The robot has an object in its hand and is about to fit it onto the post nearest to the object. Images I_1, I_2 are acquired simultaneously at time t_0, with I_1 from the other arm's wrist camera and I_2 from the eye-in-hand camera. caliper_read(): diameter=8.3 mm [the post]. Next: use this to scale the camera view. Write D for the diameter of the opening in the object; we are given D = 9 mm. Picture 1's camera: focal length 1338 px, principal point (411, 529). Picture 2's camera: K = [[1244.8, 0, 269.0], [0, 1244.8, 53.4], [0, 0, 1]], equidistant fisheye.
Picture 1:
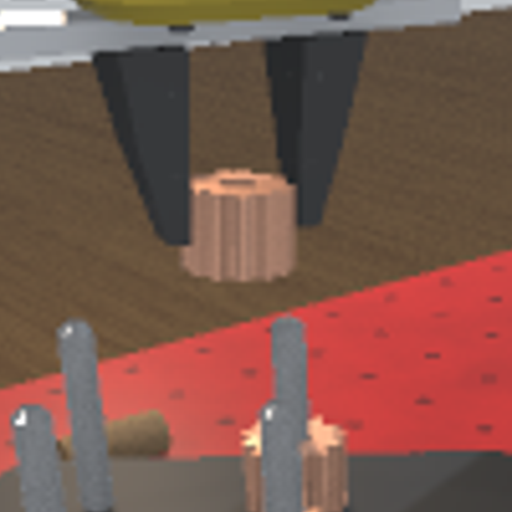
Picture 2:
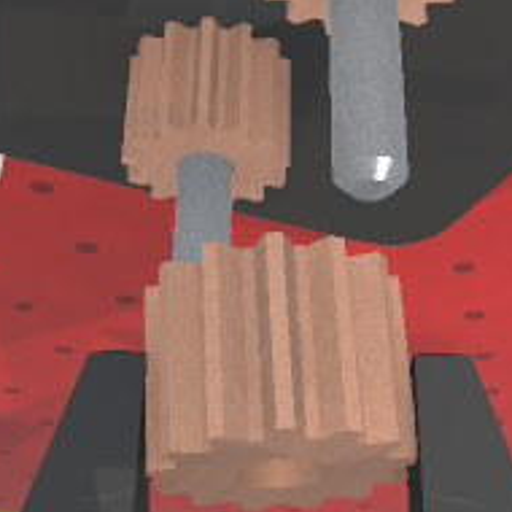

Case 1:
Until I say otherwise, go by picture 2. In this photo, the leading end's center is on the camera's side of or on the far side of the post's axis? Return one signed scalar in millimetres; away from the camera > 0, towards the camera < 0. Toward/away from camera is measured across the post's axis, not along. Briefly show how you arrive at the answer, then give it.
Picture 2: leading end at (272, 292), post at (370, 190)
Picture 1: leading end at (237, 266), post at (287, 319)
Let g be the gap along the axis, d the offset away from picture 2's camera, and s the offset to the right in picture 2
s ≈ -10.5 mm
In picture 2 it looks 10.0 mm out along the axis: 0.86 g + 0.51 d + 0.02 s = 10.0
In picture 1 it looks 12.5 mm out along the axis: 0.94 g - 0.31 d + 0.14 s = 12.5
Solving: g = 13.8 mm, d = -3.2 mm
Answer: -3.2
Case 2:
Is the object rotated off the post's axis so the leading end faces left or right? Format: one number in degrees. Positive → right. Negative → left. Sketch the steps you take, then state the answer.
Leading end at (272, 292)
10 mm back along its center line: (277, 384)
If it were straight, that would be at (270, 384)
The difference has a component of 6.7 px right
At about 10.28 px/mm, that's 6.7 / 10.28 = 0.7 mm
Its rear end leans asin(0.7 / 10) = 4° that way, so its leading end points left
Answer: -4
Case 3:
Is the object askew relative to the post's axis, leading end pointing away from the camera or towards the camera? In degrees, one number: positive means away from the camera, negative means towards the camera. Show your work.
Leading end at (272, 292)
10 mm back along its center line: (277, 384)
If it were straight, that would be at (270, 384)
The difference has a component of 0.1 px away from the camera
At about 3.76 px/mm, that's 0.1 / 3.76 = 0.0 mm
Its rear end leans asin(0.0 / 10) = 0° that way
Answer: 0
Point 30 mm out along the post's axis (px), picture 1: (280, 193)
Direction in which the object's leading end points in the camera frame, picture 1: [-0.05, 0.89, 0.45]
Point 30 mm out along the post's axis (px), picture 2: (378, 453)
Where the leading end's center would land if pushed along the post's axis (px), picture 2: (273, 176)
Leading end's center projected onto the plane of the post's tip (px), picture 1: (241, 322)
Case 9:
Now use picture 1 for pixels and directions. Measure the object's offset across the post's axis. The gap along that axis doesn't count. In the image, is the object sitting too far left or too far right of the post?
Left
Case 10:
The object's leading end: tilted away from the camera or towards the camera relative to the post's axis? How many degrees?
1° towards
